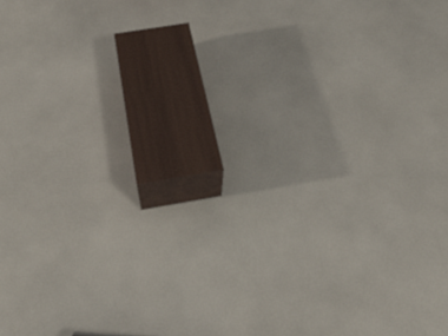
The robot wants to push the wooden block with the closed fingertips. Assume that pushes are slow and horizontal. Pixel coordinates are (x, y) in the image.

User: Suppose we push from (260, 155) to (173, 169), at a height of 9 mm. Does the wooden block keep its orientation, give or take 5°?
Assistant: No.
